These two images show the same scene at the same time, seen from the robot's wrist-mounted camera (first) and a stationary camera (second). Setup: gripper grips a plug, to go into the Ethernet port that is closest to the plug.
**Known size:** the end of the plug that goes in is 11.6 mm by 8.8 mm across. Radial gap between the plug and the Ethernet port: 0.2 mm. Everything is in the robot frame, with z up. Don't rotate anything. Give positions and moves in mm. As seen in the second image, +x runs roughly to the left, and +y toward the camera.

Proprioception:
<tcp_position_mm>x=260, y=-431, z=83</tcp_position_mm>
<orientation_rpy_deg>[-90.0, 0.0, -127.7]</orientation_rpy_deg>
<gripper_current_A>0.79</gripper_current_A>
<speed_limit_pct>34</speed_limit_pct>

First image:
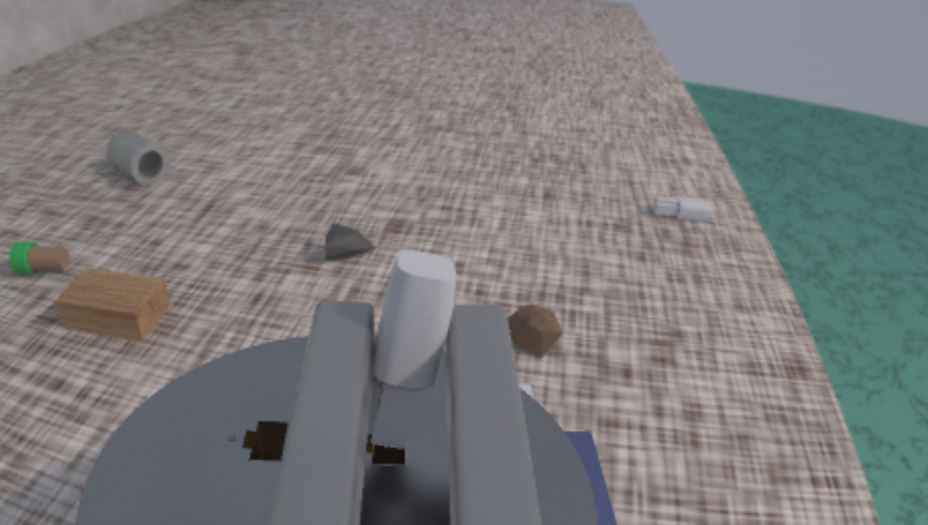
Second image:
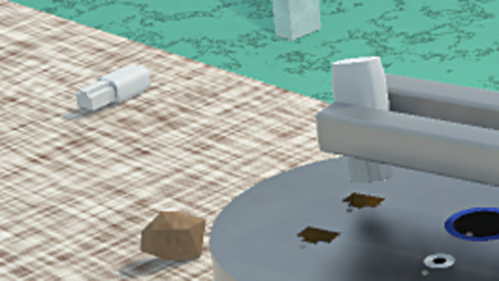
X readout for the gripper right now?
260 mm
